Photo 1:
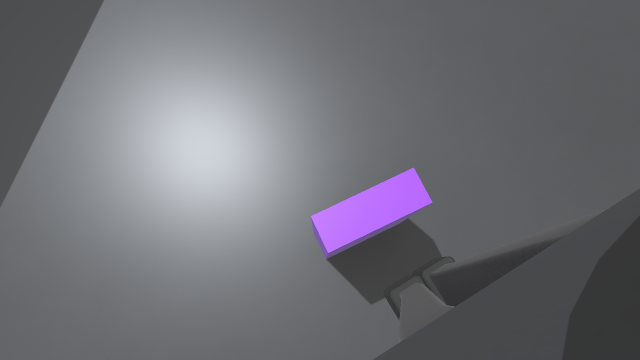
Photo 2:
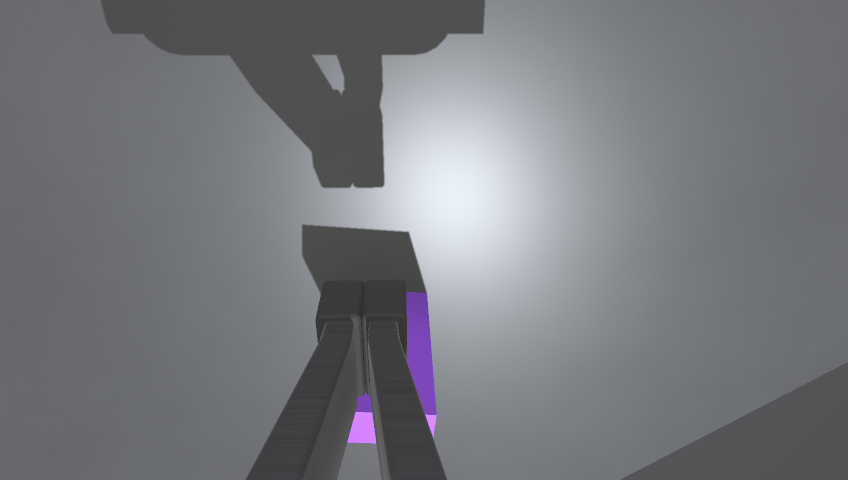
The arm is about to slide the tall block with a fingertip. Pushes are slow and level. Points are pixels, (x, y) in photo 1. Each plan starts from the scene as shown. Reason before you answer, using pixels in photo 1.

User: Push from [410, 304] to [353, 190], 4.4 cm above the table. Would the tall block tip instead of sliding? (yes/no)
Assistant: Center of mass: [362, 220]
The push is 4.4 cm up, and the edge of the base is 0.6 cm past the center of mass.
Tipping takes table friction over about 0.1, and most tables have more.
Answer: yes

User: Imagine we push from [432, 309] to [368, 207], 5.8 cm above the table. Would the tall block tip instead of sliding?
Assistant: Center of mass: [362, 220]
The push is 5.8 cm up, and the edge of the base is 0.7 cm past the center of mass.
Tipping takes table friction over about 0.1, and most tables have more.
Answer: Yes.
